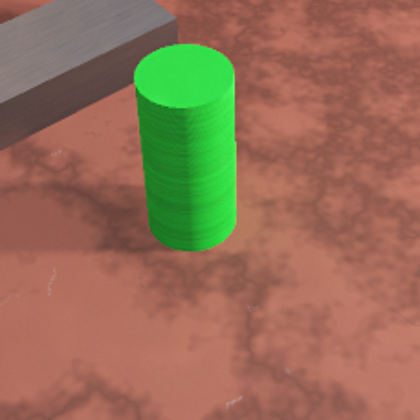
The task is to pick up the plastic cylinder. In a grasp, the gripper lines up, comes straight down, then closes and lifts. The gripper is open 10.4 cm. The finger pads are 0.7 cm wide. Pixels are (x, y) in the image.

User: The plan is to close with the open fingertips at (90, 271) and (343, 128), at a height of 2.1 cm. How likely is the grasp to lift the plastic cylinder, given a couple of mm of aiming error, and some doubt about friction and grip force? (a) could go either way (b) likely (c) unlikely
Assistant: a
